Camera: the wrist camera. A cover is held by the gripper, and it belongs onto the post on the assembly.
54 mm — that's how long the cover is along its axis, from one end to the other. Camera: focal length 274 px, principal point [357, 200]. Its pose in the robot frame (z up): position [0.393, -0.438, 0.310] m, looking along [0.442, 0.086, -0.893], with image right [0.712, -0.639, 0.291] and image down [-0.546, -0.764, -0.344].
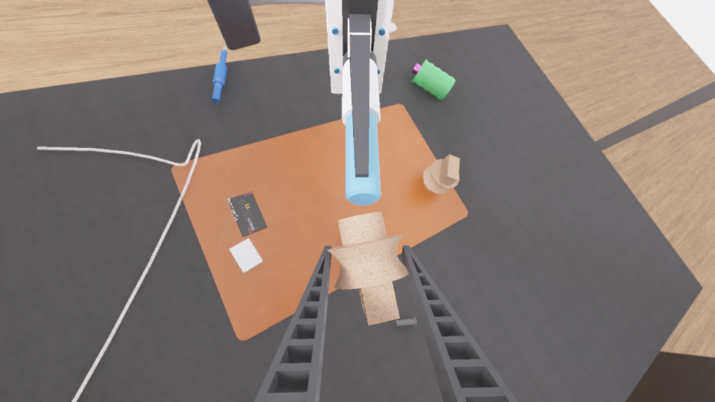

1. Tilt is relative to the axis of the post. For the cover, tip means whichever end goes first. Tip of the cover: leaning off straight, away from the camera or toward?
Toward

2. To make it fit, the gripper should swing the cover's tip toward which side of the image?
Right

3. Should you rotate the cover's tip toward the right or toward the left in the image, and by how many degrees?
Toward the right, 10°

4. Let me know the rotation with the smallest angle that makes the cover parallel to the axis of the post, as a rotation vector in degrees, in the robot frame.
[-11, 9, -15]

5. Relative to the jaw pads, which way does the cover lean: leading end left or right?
Left
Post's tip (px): [363, 199]
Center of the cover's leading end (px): [359, 216]
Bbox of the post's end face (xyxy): [349, 193, 377, 205]
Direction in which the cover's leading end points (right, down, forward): [-0.20, -0.97, 0.11]
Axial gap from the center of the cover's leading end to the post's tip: 0.0106 m
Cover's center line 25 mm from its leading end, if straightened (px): [360, 259]
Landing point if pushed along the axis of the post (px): [359, 199]
